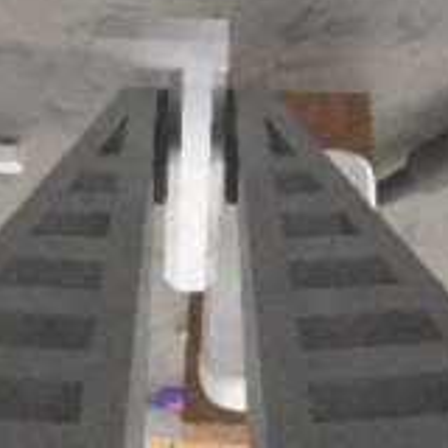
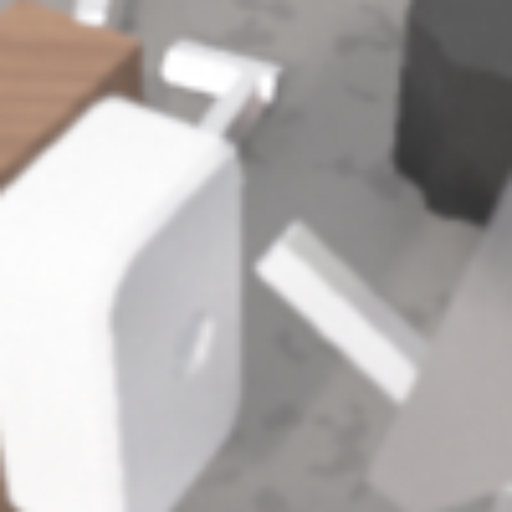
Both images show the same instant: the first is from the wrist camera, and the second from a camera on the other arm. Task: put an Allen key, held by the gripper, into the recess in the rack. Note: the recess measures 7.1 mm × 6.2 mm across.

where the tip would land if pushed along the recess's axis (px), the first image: (189, 284)
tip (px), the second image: (274, 245)
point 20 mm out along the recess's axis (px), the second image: (398, 433)
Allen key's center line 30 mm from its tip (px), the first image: (197, 66)
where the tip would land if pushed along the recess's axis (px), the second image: (257, 238)
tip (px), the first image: (189, 279)
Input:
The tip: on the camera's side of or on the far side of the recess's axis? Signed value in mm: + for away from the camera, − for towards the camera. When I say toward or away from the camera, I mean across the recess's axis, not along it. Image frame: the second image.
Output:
5
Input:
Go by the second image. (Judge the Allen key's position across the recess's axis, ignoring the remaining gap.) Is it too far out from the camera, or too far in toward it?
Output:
Too far out from the camera, 5 mm.
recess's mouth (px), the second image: (191, 347)
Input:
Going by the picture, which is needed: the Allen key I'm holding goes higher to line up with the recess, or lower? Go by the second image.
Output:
lower
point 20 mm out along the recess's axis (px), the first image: (294, 190)
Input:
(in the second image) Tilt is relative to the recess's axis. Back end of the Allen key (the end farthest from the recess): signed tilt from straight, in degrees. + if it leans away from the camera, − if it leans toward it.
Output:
22.9°
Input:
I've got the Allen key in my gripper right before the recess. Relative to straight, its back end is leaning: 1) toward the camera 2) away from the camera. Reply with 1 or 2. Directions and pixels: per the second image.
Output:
2
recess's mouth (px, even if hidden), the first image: (280, 261)
